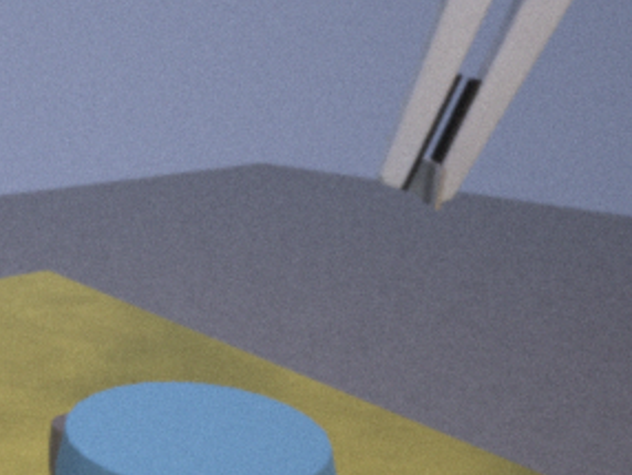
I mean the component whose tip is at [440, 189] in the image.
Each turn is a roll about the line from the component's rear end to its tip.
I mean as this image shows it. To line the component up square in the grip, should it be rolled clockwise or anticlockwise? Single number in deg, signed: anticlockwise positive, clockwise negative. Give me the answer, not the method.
-17

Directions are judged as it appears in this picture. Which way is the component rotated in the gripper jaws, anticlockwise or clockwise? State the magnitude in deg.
17° anticlockwise
